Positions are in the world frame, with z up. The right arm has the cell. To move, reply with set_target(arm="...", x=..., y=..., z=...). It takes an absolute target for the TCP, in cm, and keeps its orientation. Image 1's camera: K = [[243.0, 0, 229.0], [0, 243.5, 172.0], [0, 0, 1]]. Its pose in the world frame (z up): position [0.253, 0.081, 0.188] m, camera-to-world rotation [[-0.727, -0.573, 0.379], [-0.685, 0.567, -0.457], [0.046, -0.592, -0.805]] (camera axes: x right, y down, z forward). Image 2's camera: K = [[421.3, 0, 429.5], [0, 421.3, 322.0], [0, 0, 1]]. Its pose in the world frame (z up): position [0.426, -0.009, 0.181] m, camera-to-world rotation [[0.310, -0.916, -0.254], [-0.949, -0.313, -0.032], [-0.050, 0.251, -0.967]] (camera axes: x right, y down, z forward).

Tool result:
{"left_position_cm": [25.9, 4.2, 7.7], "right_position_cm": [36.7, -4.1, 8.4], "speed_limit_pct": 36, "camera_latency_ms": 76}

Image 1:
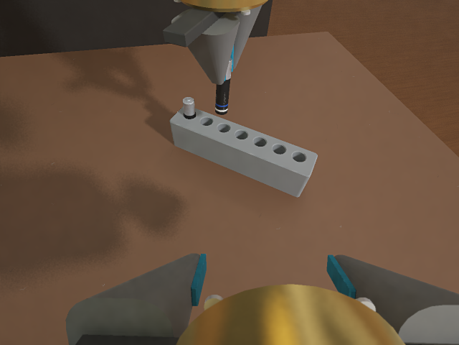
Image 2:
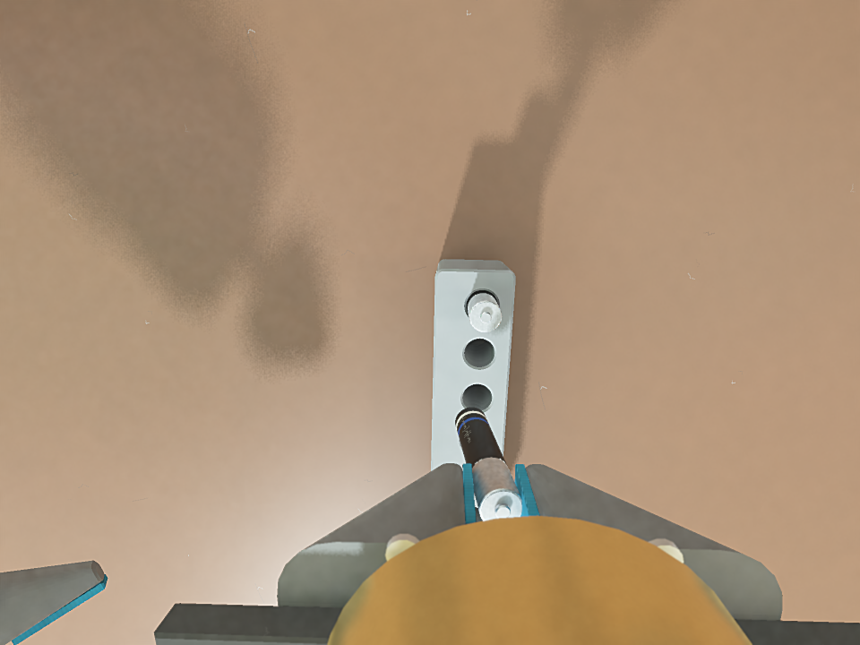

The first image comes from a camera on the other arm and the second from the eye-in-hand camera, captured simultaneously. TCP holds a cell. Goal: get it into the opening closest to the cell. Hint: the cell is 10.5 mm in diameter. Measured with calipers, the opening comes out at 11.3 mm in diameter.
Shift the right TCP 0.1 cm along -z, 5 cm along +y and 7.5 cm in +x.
set_target(arm="right", x=44.2, y=0.9, z=8.3)
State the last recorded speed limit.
36%
